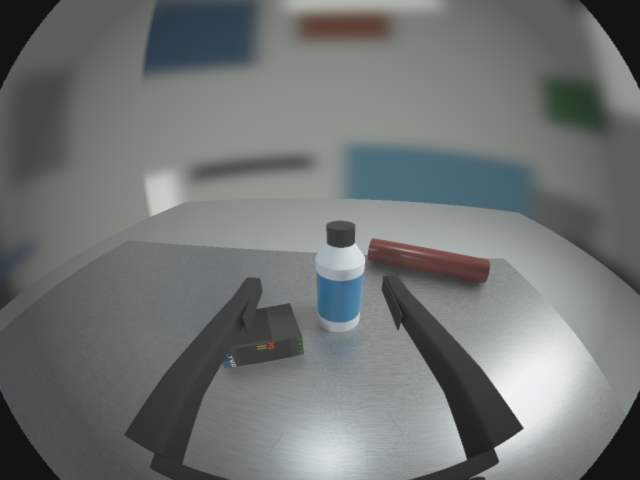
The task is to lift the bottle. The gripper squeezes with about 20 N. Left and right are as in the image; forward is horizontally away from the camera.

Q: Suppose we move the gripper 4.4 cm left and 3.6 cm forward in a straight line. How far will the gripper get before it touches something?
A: All the way
